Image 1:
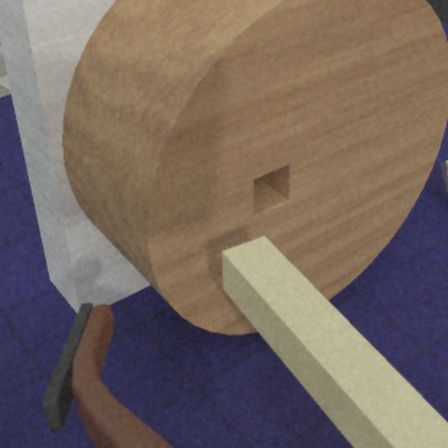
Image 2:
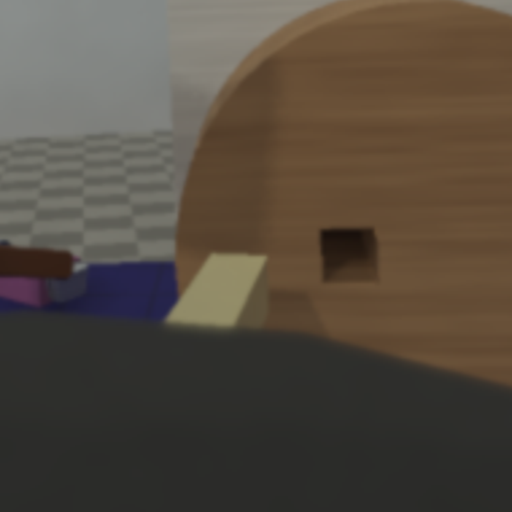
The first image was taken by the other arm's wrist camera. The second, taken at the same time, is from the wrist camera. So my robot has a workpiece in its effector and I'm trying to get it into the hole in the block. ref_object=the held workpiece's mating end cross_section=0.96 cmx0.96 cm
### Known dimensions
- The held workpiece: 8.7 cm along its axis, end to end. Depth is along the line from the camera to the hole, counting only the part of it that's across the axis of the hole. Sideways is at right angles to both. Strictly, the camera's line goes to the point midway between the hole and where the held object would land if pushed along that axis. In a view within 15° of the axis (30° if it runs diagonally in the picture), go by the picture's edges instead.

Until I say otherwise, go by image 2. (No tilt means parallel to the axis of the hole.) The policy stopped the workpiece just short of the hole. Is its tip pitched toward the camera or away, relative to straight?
Its tip is pitched away from the camera.

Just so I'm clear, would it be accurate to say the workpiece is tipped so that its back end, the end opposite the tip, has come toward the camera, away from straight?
Yes

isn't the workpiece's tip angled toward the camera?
no

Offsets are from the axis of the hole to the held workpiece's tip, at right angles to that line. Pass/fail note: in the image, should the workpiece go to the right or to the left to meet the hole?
To the right

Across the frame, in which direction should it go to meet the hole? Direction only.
right

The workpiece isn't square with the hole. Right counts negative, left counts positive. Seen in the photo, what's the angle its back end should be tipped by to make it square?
-7.2°

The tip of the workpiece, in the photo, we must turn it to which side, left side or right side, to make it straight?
left

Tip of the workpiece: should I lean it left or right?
Left.
